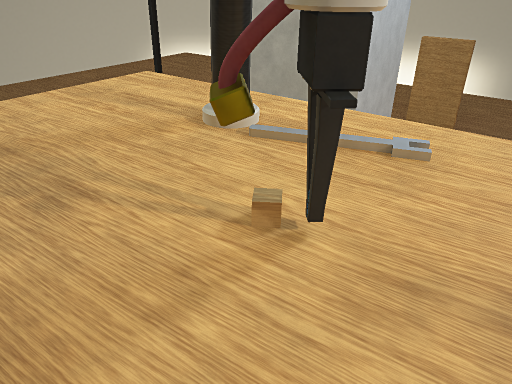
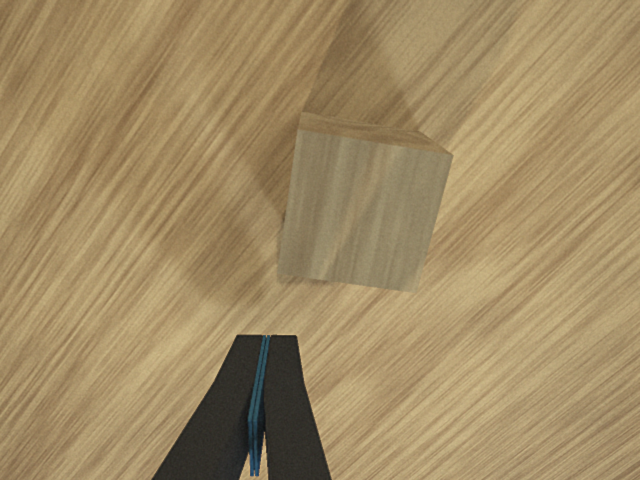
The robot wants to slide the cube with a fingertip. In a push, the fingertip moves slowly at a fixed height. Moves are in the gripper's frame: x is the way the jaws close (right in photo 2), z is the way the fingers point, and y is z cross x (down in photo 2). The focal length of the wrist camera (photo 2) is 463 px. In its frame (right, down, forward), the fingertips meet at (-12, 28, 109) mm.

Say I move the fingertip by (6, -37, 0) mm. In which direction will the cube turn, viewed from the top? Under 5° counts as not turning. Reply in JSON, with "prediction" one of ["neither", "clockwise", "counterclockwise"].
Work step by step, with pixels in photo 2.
The push goes from (267, 358) to (293, 208).
In photo 2, it goes mostly up.
The center of mass is at (355, 196).
The push's line passes left of the center of mass.
Pushing up, left of the center of mass, turns it clockwise.
Answer: {"prediction": "clockwise"}
